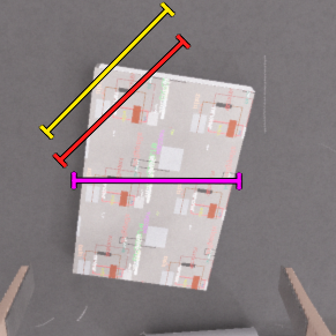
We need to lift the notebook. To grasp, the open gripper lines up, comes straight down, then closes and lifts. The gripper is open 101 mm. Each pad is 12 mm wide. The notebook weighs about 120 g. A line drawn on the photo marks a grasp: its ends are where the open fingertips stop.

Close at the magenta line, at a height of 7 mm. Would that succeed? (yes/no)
yes
